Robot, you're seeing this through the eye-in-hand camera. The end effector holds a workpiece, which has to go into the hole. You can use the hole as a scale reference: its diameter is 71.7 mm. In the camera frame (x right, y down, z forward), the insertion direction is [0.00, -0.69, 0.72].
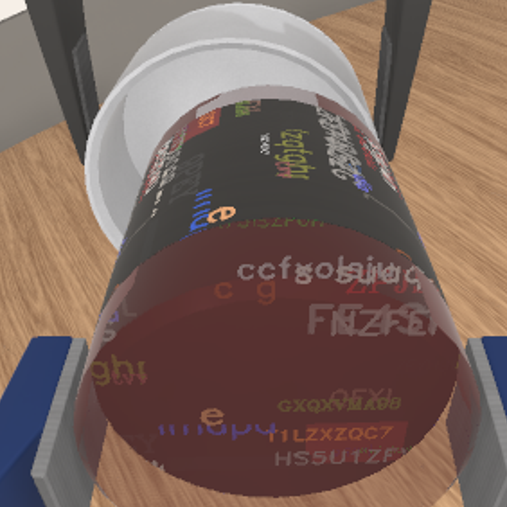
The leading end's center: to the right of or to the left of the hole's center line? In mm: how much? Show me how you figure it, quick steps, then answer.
Leading end at (268, 202), hole at (232, 182)
Gap along the axis ≈ 3.5 mm
Pushed straight in, it lands at (268, 195)
Its miss has a component of 37.1 px right
Scale that way ≈ 3.84 px/mm
Offset = 37.1 / 3.84 = 9.7 mm
So: Right, 9.7 mm
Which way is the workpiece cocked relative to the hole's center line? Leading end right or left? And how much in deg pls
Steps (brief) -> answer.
Leading end at (268, 202)
50 mm back along its center line: (273, 318)
If it were straight, that would be at (265, 326)
The difference has a component of 6.6 px right
At about 5.09 px/mm, that's 6.6 / 5.09 = 1.3 mm
Its back end leans asin(1.3 / 50) = 1° that way, so its leading end points left
So: Left, 1°
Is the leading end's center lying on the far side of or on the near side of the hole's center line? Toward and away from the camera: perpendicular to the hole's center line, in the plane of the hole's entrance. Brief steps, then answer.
Leading end at (268, 202), hole at (232, 182)
Gap along the axis ≈ 3.5 mm
Pushed straight in, it lands at (268, 195)
Its miss has a component of 10.5 px to the far side
Scale that way ≈ 3.35 px/mm
Offset = 10.5 / 3.35 = 3.1 mm
So: Far side
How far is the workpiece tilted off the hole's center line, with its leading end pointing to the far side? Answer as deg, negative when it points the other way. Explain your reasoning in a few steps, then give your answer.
If it were straight, the workpiece would be seen about 29° from end-on
It's seen about 27° from end-on
Its back end leans 29 - 27 = 2° to the near side, so its leading end points to the far side
So: 2
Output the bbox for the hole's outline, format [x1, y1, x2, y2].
[96, 51, 370, 291]
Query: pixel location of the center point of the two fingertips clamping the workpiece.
(276, 382)
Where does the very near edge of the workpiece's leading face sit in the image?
(278, 90)
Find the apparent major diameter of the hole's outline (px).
274 px
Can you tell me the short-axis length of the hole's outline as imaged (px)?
240 px
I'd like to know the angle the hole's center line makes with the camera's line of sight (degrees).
28°
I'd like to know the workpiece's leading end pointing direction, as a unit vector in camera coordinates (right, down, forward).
[-0.03, -0.66, 0.75]
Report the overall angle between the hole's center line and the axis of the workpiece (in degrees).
3°
